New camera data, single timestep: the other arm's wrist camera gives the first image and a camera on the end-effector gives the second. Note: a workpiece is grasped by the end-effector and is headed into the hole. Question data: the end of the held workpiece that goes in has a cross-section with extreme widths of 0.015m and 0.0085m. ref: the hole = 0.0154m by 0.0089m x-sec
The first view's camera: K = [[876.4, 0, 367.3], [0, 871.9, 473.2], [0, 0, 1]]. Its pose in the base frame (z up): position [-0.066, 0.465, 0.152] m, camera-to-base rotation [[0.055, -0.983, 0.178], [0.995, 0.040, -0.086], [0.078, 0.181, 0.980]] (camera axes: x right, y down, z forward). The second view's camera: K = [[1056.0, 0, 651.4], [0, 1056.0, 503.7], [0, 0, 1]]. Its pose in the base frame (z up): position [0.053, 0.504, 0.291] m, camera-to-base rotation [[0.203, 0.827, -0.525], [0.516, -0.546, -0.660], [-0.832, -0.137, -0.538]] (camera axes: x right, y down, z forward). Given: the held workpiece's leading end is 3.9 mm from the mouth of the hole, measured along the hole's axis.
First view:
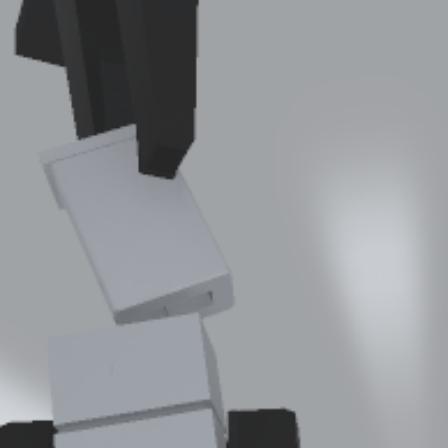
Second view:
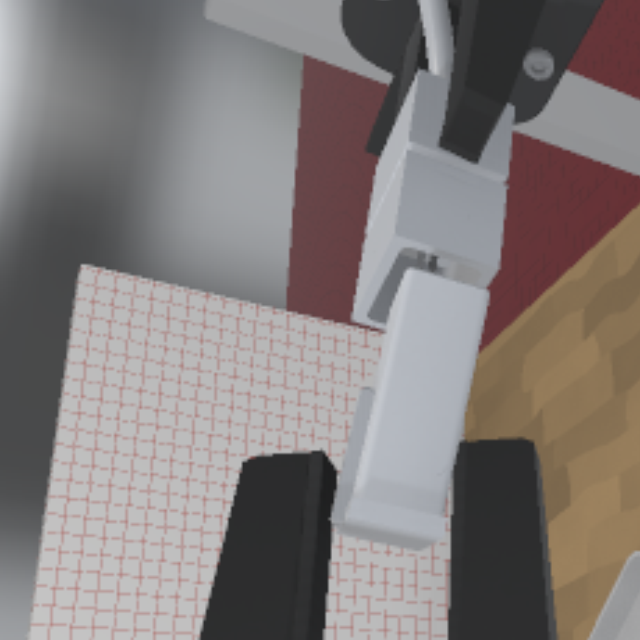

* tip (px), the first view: (177, 309)
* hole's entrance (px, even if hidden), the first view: (135, 346)
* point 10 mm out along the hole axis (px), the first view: (128, 276)
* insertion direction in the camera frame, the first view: [0.18, 0.94, -0.30]
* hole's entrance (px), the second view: (422, 295)
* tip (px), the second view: (438, 299)
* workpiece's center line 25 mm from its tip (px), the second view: (387, 530)
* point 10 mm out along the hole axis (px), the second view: (412, 373)
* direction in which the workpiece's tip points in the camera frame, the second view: [0.17, -0.97, 0.19]
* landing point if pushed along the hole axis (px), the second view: (442, 269)
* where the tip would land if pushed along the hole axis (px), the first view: (181, 337)
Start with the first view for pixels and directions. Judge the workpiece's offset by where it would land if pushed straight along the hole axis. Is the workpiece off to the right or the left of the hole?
It's off to the right.
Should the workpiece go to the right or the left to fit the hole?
It should go to the left.
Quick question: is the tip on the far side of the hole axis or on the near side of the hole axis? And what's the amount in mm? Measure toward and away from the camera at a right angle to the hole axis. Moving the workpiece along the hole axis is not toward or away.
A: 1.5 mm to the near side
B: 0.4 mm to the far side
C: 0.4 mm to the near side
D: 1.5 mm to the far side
A
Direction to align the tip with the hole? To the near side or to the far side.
far side
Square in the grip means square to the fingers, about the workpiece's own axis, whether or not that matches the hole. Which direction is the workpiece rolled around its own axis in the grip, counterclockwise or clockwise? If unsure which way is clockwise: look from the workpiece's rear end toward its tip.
clockwise
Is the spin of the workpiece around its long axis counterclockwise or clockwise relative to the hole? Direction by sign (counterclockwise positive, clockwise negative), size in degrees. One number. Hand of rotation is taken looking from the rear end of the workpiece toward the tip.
6
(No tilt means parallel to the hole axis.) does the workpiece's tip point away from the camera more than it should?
no
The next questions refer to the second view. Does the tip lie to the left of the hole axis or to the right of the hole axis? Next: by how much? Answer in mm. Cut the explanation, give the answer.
right, 1.7 mm
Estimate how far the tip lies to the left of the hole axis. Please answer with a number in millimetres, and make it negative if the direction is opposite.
-1.7
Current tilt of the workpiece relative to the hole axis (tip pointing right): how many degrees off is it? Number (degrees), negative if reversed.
5
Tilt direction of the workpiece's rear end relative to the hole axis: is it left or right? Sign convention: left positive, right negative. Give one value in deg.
5
